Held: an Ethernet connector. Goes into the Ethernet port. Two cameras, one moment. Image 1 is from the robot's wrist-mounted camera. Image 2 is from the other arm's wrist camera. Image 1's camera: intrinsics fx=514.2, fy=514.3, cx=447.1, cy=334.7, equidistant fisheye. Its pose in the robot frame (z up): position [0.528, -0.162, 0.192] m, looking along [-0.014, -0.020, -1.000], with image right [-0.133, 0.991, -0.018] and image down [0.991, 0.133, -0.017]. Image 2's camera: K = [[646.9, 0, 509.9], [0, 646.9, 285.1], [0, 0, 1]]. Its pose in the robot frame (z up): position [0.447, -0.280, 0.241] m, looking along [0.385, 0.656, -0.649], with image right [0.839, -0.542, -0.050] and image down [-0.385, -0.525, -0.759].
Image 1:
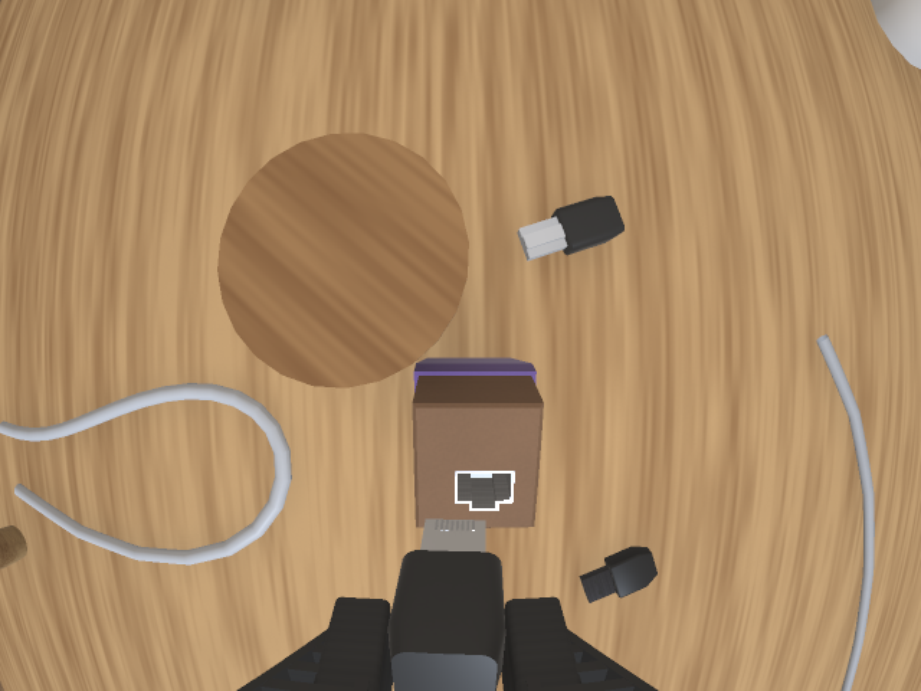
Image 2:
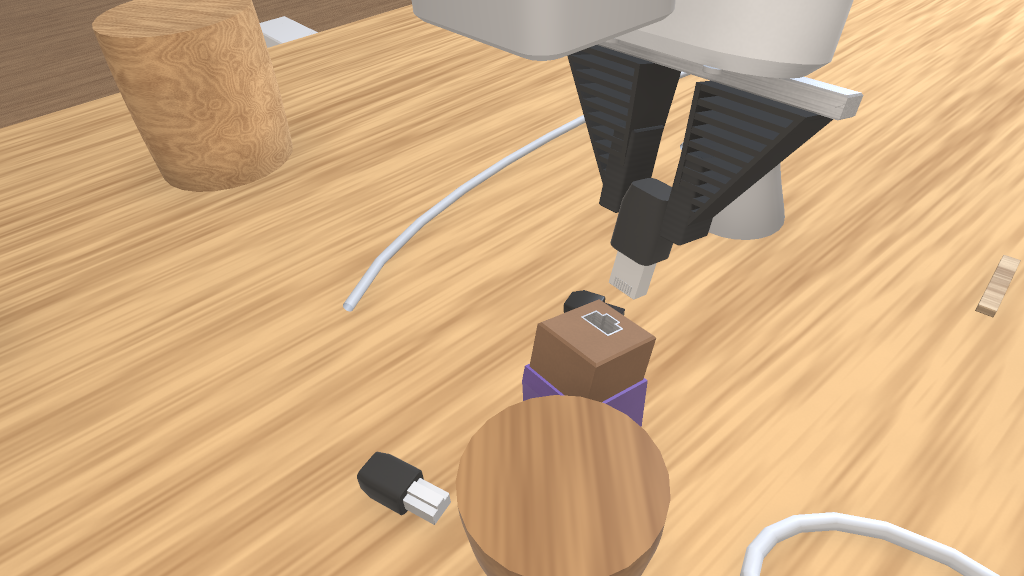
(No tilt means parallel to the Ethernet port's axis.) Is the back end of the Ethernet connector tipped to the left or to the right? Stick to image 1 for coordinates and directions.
left
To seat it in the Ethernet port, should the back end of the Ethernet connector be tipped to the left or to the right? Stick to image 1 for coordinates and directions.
right
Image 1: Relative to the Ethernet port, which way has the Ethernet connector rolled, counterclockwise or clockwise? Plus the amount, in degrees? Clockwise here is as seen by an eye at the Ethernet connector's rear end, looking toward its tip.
0°
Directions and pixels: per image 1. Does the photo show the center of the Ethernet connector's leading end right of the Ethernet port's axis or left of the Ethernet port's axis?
left
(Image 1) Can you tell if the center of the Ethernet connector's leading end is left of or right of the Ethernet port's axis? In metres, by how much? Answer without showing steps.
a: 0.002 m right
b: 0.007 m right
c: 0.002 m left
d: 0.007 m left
d
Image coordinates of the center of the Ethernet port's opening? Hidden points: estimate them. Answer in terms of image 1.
(484, 487)
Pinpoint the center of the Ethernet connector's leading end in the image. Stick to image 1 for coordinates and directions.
(455, 532)
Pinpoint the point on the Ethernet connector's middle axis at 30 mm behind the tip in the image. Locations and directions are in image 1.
(447, 643)
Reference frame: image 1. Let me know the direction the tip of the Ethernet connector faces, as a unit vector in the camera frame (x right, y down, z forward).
[0.05, -0.23, 0.97]
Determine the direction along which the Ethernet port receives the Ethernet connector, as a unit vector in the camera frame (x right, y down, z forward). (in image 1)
[0.02, -0.23, 0.97]
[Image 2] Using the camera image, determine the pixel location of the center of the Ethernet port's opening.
(601, 322)
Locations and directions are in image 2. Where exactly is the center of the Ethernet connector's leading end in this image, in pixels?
(627, 289)
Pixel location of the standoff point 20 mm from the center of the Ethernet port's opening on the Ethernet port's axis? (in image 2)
(614, 275)
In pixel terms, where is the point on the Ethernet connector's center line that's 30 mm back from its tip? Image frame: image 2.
(651, 210)
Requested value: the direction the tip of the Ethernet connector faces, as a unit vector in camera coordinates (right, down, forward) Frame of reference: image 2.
[-0.16, 0.83, 0.54]
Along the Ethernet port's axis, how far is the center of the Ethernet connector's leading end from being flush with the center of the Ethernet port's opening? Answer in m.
0.018 m
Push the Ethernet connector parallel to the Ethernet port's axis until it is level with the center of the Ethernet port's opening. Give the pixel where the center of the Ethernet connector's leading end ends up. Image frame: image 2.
(615, 332)
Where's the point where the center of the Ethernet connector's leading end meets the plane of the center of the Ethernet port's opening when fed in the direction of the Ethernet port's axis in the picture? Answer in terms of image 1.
(455, 487)
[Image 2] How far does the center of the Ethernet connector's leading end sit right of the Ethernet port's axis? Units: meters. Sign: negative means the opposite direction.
0.005
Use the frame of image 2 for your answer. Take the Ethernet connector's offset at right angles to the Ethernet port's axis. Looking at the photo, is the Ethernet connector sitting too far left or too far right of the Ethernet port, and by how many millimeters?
Too far right, 5 mm
